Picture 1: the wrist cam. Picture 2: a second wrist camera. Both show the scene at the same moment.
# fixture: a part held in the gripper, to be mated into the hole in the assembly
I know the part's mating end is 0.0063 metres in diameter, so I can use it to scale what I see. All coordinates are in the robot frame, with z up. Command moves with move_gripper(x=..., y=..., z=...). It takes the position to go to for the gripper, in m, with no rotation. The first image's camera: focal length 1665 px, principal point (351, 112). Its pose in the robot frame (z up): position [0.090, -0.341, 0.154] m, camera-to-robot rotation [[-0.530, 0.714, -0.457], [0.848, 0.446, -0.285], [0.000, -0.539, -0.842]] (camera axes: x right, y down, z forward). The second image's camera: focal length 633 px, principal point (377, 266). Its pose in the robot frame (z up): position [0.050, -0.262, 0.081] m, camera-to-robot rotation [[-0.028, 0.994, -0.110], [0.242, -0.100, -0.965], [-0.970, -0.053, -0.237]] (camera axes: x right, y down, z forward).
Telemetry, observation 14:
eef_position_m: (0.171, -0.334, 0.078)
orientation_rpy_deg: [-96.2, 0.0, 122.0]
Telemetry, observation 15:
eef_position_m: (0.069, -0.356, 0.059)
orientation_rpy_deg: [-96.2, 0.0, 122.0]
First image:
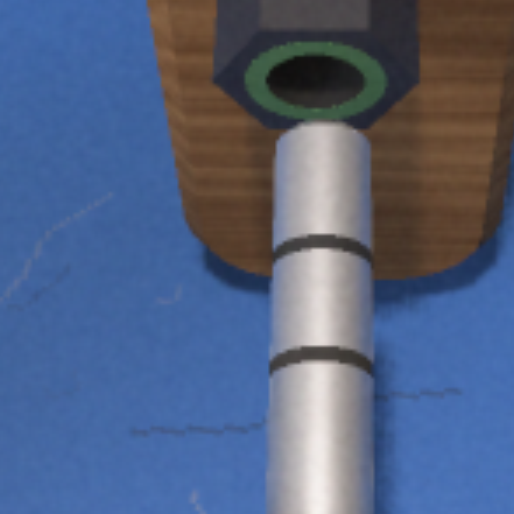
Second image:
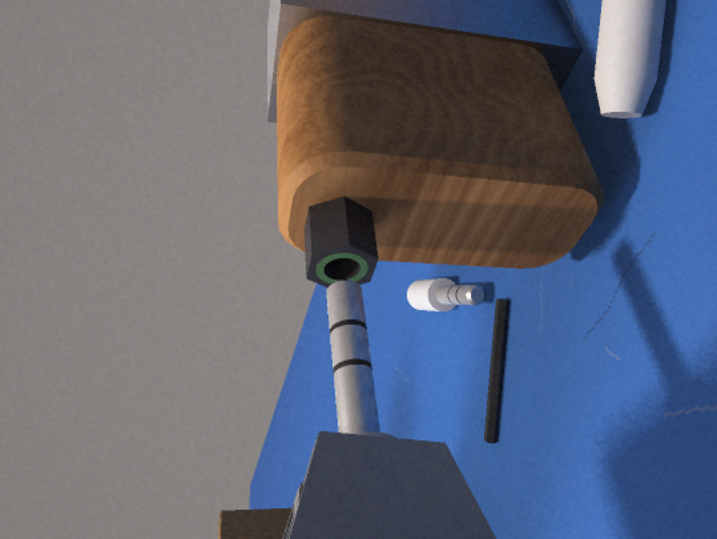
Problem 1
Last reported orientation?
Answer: [-96.2, 0.0, 122.0]

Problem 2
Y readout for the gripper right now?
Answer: -0.356

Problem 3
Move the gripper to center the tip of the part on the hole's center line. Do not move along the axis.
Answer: move_gripper(x=0.069, y=-0.357, z=0.059)

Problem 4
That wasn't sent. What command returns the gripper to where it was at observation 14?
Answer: move_gripper(x=0.171, y=-0.334, z=0.078)
